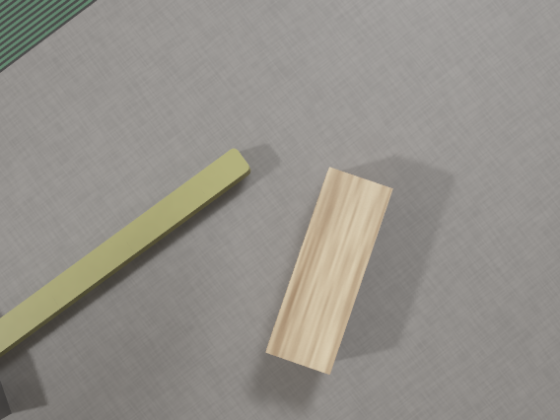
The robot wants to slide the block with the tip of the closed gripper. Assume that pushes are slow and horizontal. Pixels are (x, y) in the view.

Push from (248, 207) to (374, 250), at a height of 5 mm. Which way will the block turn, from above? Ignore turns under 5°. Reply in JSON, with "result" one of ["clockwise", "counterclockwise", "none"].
{"result": "clockwise"}
